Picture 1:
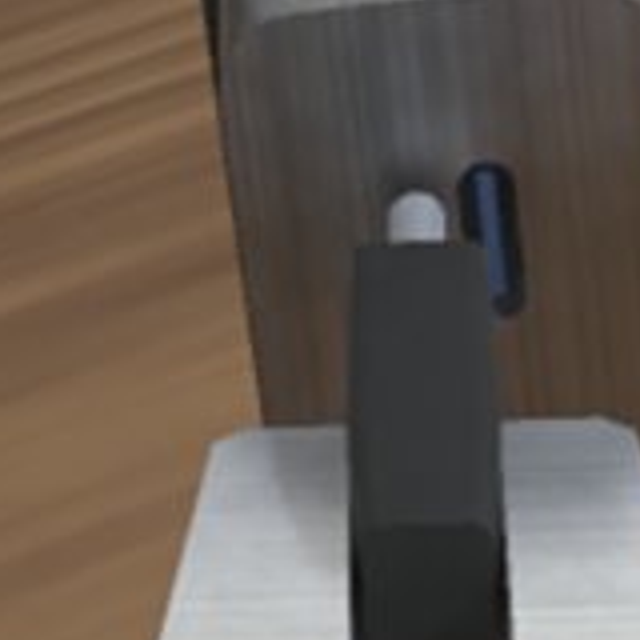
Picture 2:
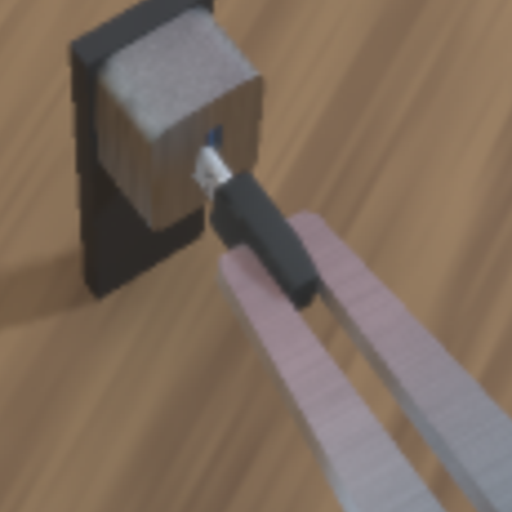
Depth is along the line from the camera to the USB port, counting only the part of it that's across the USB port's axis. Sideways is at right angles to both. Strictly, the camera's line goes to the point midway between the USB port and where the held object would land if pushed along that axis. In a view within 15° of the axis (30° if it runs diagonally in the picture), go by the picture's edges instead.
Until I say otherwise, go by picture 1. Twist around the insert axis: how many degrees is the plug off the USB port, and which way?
5°, clockwise
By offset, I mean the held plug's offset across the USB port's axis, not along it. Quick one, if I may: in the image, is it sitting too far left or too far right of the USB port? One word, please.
left
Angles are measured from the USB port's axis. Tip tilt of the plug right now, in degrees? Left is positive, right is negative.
-2°
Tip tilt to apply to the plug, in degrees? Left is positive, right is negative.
+2°
